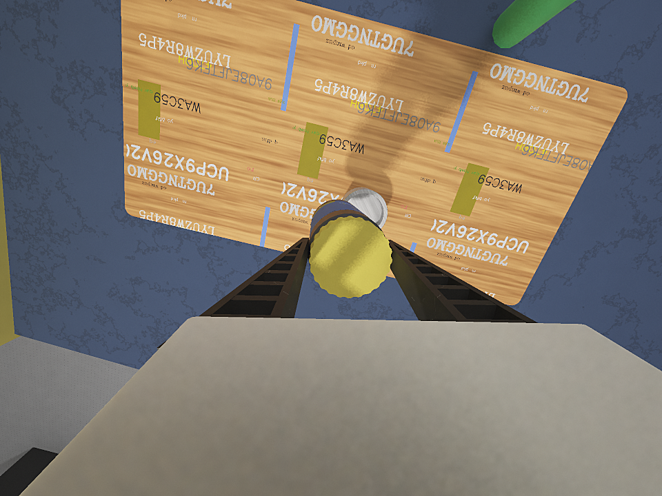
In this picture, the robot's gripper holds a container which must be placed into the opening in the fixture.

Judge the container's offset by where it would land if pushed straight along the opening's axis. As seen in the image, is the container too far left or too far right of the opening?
Too far left
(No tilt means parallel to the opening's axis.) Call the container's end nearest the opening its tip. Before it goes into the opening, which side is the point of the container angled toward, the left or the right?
It's angled toward the left.
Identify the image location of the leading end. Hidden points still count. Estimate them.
[336, 224]
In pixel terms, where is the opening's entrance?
[363, 213]
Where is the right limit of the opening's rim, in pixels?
[383, 213]
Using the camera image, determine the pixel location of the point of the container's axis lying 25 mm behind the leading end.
[338, 229]
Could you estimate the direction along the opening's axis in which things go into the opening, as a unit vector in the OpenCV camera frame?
[0.04, -0.29, 0.96]
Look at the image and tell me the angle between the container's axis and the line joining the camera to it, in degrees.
12.1
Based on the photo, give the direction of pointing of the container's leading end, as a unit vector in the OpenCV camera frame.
[-0.06, -0.29, 0.96]
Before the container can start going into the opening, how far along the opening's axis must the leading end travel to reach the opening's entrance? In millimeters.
Can't tell exactly from nearly end-on: probably 74 to 109 mm. A side view would settle it.
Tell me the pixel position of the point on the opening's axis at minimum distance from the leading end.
[370, 225]
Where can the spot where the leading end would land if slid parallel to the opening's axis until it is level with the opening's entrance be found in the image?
[337, 213]
